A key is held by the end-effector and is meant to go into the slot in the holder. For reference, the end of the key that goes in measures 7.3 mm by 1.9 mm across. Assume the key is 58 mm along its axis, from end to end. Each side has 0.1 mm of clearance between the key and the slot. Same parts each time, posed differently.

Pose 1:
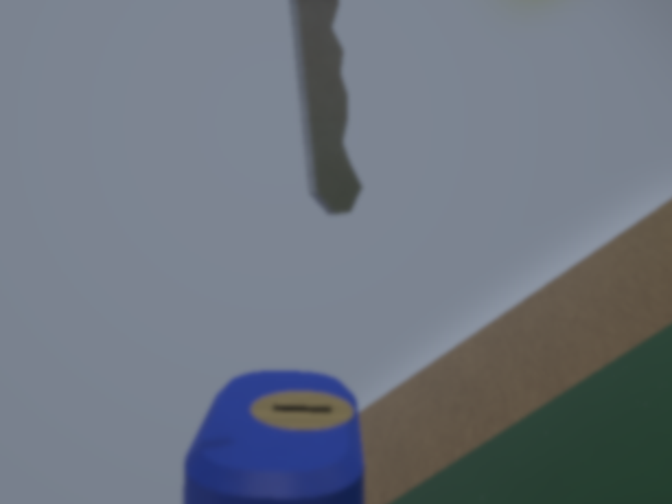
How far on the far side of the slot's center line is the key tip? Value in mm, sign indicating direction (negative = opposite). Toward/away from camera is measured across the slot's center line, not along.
-2.4
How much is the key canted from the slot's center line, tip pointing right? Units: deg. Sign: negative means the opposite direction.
+6
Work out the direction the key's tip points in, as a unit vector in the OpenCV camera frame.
[0.10, 0.99, -0.07]

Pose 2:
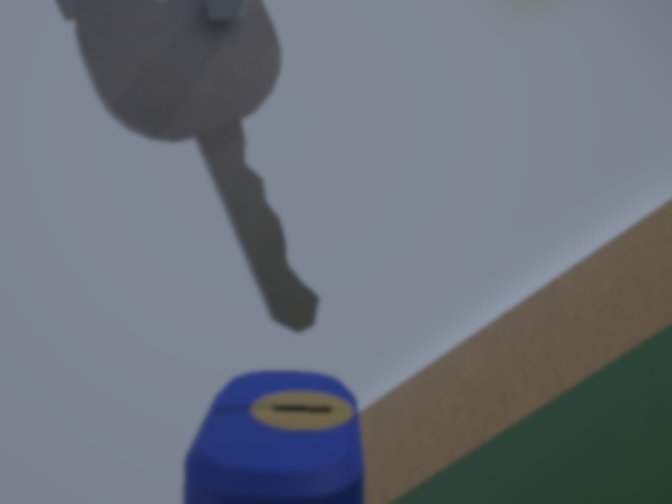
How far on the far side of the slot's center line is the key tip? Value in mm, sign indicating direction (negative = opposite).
+3.6
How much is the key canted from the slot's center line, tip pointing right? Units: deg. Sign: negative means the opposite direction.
+24
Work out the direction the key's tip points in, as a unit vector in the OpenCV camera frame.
[0.40, 0.91, -0.12]

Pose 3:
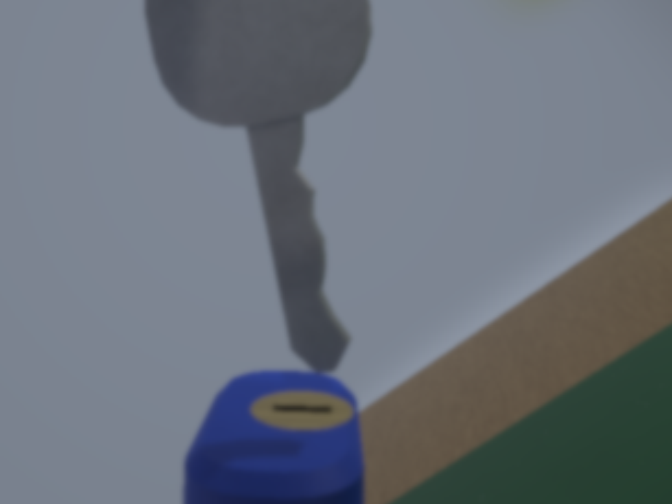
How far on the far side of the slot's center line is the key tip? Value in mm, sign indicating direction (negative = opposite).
-8.1
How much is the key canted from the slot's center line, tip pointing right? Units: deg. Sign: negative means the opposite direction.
+12
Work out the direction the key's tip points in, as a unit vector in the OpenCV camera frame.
[0.20, 0.98, -0.07]

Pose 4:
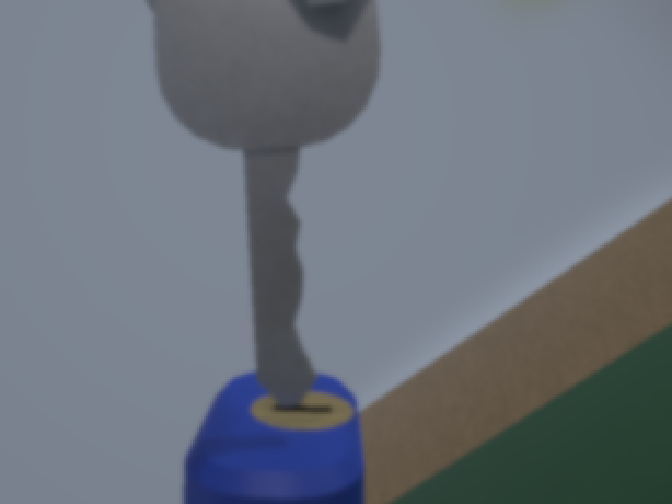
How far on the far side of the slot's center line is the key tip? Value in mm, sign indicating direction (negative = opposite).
-8.1
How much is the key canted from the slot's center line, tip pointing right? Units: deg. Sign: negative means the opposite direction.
+4
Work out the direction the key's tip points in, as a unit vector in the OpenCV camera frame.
[0.07, 0.99, -0.11]

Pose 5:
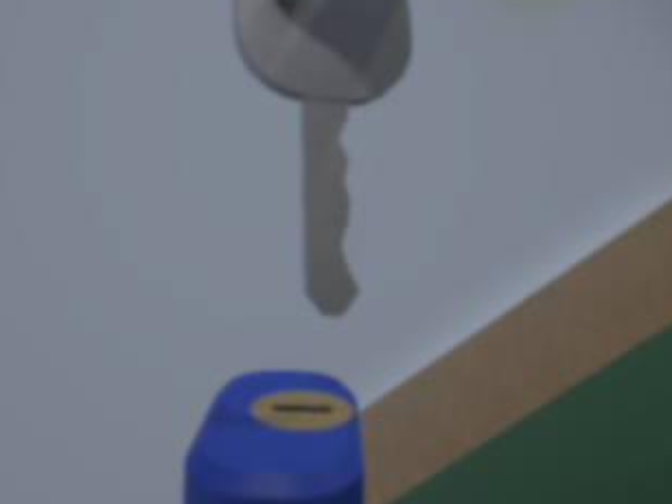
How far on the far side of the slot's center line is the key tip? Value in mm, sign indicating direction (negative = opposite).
-0.2
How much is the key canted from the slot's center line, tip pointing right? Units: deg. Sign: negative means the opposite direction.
+1
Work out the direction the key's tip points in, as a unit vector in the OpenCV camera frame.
[0.00, 0.94, -0.34]
